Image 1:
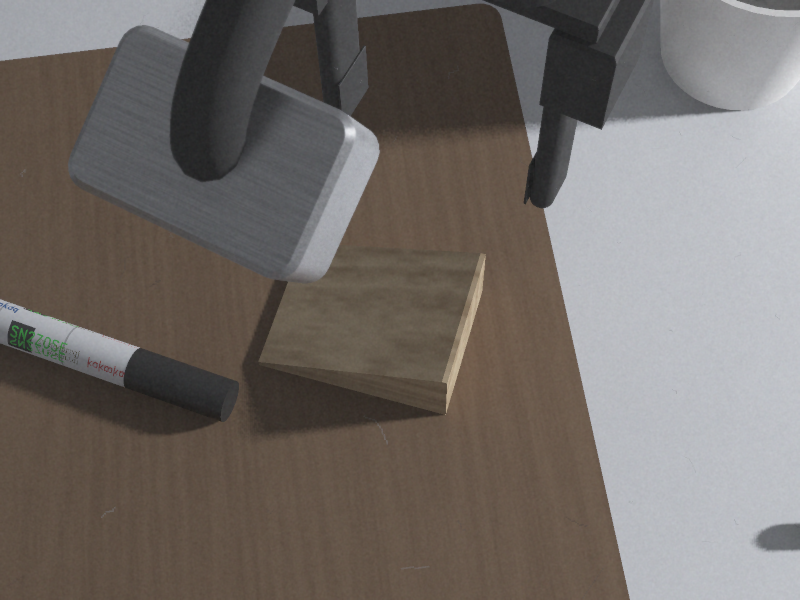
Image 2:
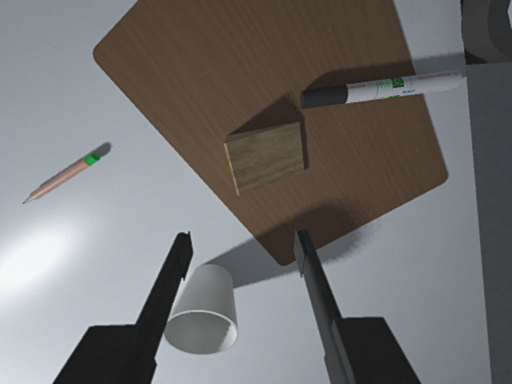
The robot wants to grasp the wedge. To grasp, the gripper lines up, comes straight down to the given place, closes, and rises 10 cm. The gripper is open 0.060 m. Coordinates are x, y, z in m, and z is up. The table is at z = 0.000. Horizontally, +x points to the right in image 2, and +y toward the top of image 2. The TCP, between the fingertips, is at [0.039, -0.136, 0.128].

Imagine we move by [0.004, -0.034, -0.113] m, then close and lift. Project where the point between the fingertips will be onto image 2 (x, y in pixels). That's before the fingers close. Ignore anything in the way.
[250, 198]

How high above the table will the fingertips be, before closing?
0.014 m

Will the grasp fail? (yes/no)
yes

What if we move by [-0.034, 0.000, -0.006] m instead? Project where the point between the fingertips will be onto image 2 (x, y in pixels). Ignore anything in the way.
[187, 235]

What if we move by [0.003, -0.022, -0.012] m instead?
[249, 255]
